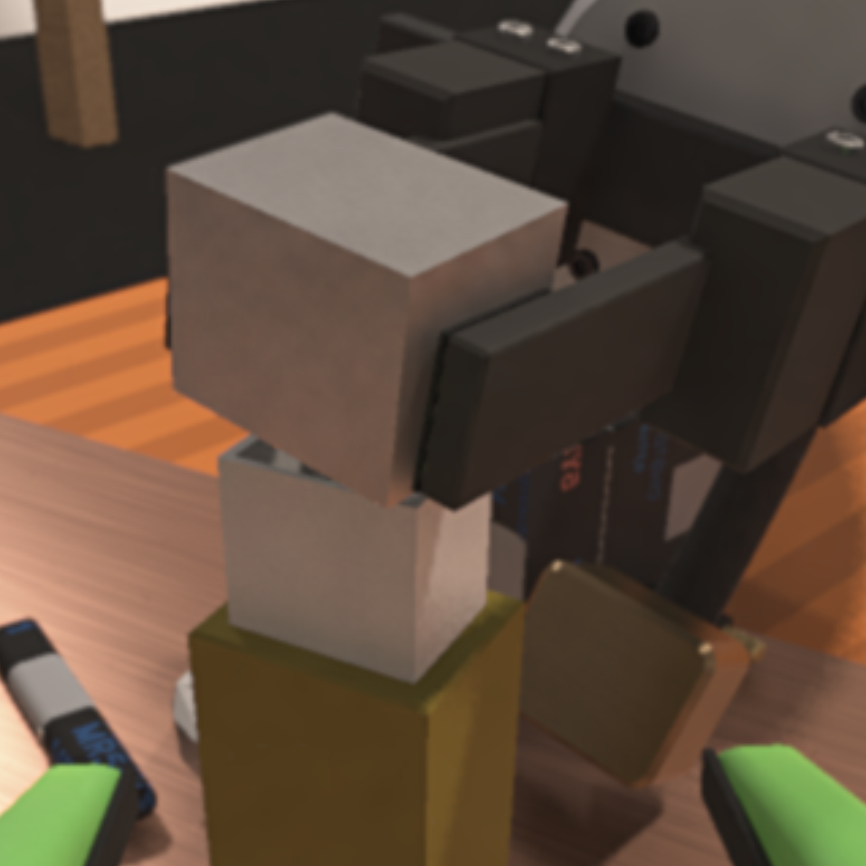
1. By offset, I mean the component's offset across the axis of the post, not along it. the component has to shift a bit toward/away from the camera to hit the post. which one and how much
away, 8.8 mm
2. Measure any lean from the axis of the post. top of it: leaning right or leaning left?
right
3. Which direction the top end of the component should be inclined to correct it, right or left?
It should be inclined to the left.
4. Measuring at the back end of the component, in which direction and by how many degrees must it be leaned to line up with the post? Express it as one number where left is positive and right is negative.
+5°
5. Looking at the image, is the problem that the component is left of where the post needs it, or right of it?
It's left of it.
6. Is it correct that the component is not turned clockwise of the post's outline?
No
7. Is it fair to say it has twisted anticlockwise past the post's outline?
No
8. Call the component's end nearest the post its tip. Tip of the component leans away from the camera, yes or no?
Yes
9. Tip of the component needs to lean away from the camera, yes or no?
No
